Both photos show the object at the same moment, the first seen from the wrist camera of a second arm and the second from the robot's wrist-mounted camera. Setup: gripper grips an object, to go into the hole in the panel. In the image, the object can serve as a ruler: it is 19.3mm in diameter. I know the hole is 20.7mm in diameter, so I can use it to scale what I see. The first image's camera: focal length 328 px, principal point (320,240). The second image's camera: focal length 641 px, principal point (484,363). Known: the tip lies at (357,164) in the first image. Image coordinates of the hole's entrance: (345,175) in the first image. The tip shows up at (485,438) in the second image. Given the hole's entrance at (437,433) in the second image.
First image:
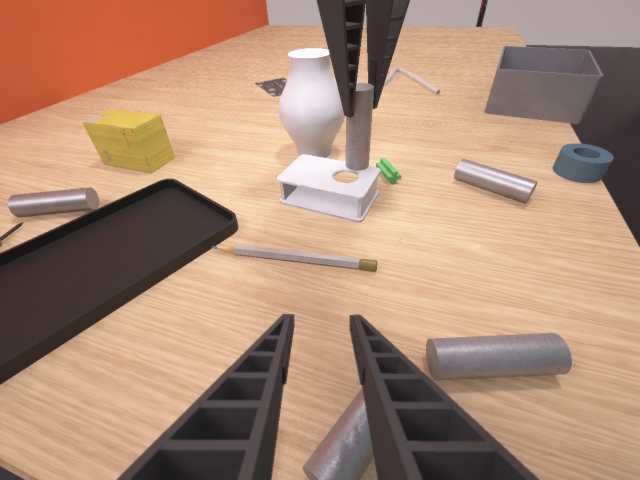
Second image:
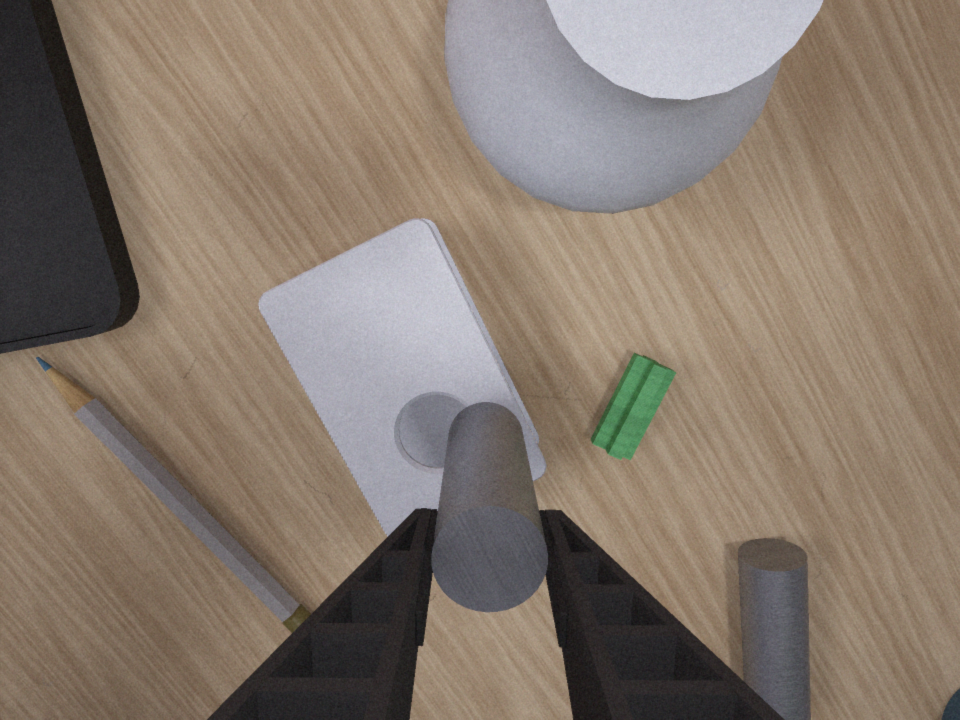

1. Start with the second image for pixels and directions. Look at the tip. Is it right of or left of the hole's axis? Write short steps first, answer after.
Tip at (485,438), hole at (437,433)
Gap along the axis ≈ 4.8 mm
Pushed straight in, it lands at (485,431)
Its miss has a component of 48.0 px right
Scale that way ≈ 3.78 px/mm
Offset = 48.0 / 3.78 = 12.7 mm
Answer: right
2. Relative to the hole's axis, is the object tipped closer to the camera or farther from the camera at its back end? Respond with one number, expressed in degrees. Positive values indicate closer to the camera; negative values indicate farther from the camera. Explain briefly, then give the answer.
If it were straight, the object would be seen about 19° from end-on
It's seen about 19° from end-on
Its back end leans 19 - 19 = 0°
Answer: 0
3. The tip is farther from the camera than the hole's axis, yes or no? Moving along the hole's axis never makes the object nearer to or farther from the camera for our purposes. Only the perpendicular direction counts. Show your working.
The second image: tip at (485,438), hole at (437,433)
The first image: tip at (357,164), hole at (345,175)
Let g be the gap along the axis, d the offset away from the second image's camera, and s the offset to the right in the second image
s ≈ 12.7 mm
In the second image it looks -1.1 mm out along the axis: 0.33 g + 0.94 d - 0.11 s = -1.1
In the first image it looks 8.7 mm out along the axis: 0.87 g - 0.39 d + 0.31 s = 8.7
Solving: g = 4.9 mm, d = -1.4 mm
Answer: no
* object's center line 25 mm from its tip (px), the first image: (358,135)
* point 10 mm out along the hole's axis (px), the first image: (346,164)
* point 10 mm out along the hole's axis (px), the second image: (434,446)
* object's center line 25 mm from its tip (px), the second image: (487,475)
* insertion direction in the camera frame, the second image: [-0.01, -0.22, 0.98]
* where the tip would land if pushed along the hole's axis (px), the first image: (356,170)
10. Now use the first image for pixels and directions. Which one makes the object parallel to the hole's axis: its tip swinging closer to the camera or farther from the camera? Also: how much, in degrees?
0 degrees
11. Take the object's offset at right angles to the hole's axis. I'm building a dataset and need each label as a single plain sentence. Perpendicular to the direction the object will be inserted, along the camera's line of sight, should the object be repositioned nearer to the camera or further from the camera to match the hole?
It should be repositioned nearer to the camera.
